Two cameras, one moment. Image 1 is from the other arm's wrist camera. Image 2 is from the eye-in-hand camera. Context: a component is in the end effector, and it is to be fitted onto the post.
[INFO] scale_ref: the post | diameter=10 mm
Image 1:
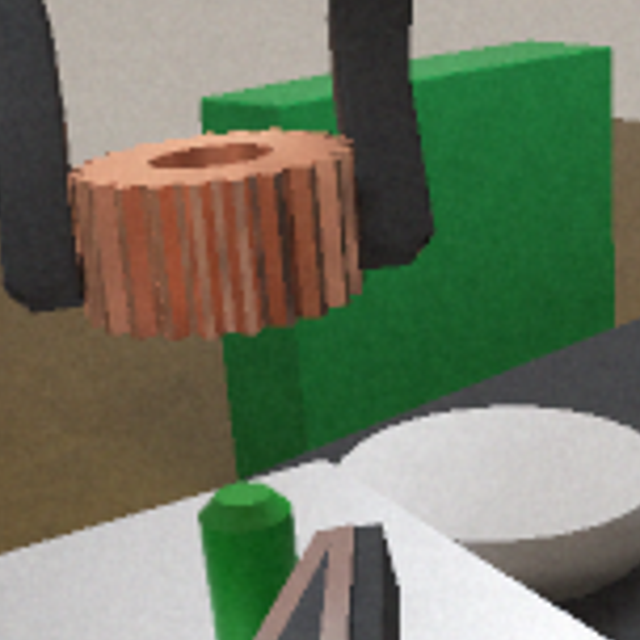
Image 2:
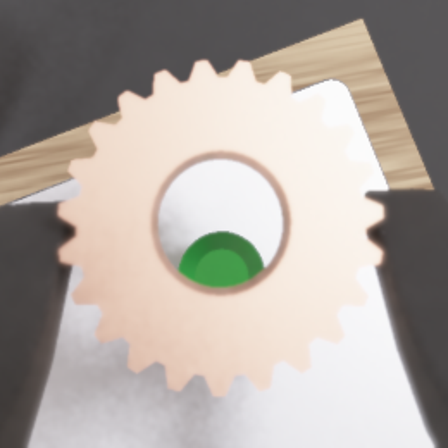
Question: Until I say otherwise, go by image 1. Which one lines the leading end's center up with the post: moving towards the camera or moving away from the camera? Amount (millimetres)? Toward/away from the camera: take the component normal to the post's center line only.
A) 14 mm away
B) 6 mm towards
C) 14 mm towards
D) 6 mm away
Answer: D

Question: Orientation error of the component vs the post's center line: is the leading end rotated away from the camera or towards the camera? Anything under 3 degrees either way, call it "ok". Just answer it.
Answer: ok
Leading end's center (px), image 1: (224, 296)
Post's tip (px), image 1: (243, 493)
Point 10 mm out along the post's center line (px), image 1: (232, 403)
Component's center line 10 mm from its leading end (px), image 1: (214, 192)
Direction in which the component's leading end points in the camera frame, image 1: [0.03, 0.91, 0.42]
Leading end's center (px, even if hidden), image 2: (220, 223)
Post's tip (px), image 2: (221, 277)
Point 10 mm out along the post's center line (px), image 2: (221, 280)
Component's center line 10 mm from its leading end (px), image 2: (220, 222)
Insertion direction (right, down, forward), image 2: [-0.02, 0.27, 0.96]
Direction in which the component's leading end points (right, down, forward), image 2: [-0.03, 0.26, 0.97]
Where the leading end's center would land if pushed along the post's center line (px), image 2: (220, 225)
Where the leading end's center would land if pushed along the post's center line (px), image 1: (249, 515)
